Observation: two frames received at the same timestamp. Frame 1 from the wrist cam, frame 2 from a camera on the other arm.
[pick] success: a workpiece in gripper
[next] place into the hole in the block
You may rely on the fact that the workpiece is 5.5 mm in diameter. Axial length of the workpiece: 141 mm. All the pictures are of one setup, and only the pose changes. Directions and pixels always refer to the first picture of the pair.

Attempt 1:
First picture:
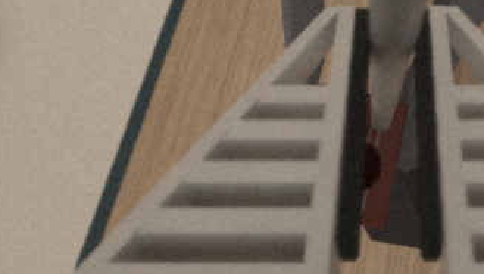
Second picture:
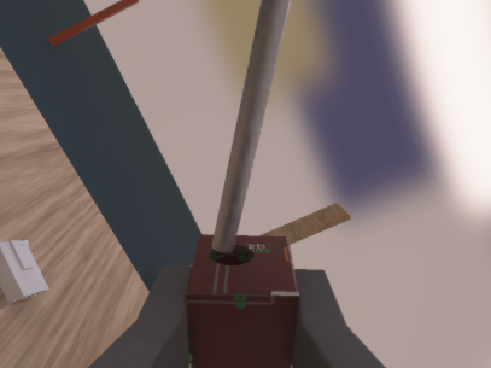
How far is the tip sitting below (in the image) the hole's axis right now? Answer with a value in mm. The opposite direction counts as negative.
-10.9
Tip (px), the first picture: [381, 121]
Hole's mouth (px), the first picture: [360, 165]
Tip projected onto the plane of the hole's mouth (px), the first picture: [375, 124]

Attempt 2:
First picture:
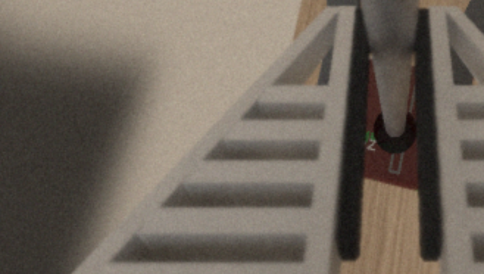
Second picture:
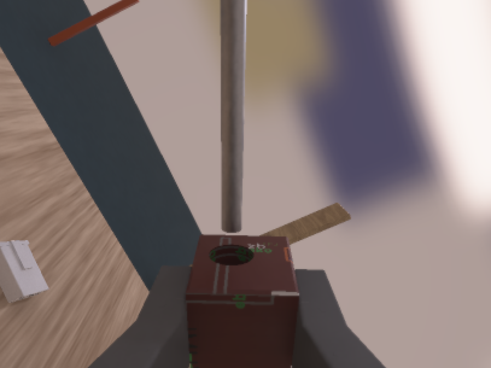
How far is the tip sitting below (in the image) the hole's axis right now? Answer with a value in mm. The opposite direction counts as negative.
0.0
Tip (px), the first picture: [395, 126]
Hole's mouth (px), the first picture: [395, 129]
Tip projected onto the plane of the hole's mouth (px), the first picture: [395, 129]

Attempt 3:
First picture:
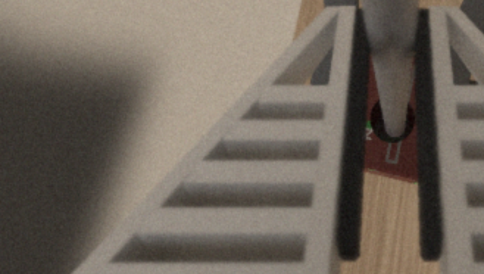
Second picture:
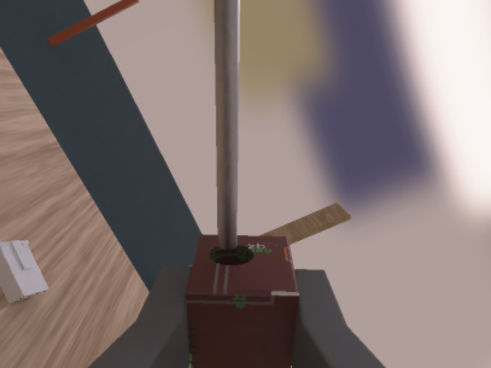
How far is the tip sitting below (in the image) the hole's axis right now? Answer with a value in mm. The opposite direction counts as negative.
+2.4
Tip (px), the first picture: [395, 126]
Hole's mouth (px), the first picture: [392, 118]
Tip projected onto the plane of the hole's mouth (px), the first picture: [395, 127]

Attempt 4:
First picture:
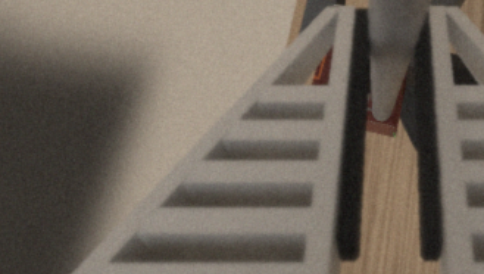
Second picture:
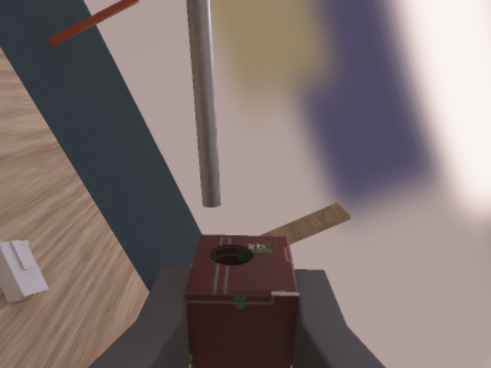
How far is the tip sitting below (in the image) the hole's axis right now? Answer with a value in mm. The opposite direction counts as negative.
+12.9
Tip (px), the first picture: [381, 110]
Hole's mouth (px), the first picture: [371, 71]
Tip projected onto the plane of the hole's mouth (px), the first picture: [382, 115]

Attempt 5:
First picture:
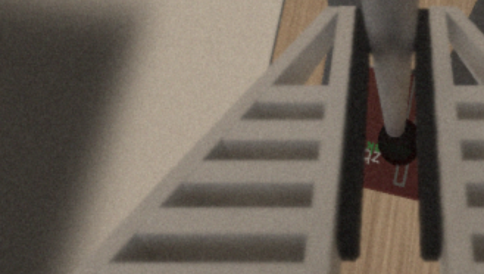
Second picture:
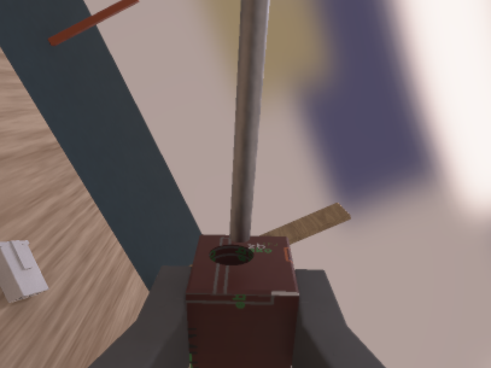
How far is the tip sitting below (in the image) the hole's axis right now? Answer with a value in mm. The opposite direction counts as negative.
-3.9
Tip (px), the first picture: [395, 126]
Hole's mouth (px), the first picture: [399, 141]
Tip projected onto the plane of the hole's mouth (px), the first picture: [394, 126]

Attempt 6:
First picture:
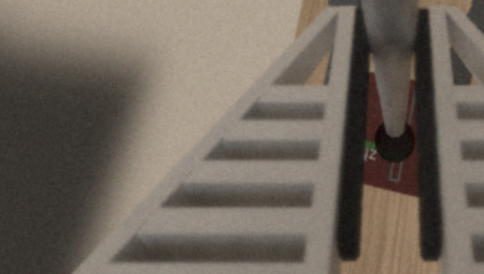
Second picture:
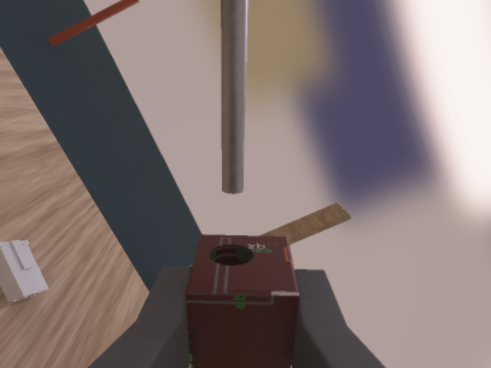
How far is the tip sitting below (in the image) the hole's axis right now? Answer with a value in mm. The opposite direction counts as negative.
-1.8
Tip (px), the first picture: [395, 126]
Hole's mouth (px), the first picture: [394, 140]
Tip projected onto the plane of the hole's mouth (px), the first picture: [395, 133]
